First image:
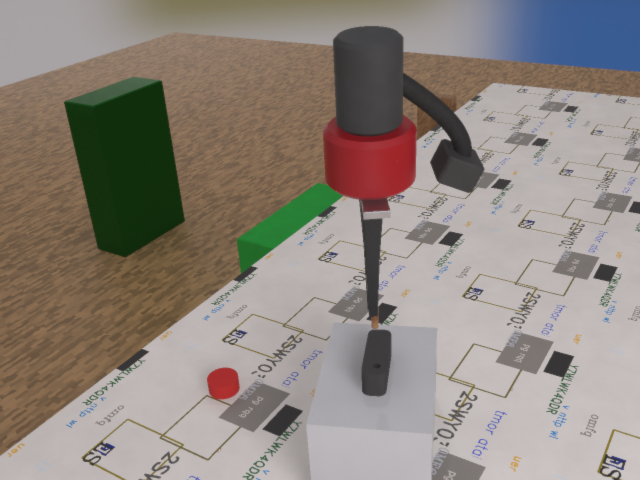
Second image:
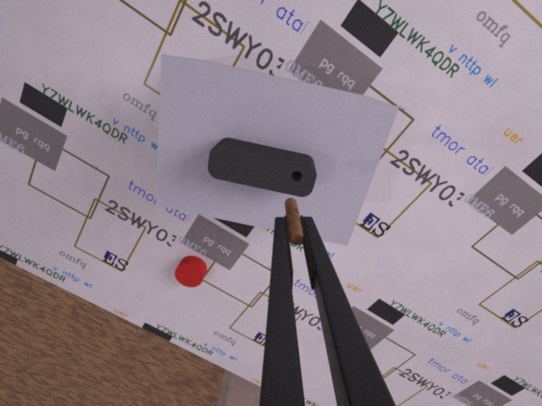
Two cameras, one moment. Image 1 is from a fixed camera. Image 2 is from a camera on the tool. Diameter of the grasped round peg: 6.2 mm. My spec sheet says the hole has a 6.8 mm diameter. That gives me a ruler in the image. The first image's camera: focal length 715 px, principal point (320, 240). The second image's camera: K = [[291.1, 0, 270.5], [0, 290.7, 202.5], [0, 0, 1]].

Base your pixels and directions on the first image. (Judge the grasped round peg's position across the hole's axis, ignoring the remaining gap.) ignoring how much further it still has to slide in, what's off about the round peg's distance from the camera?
it's too far
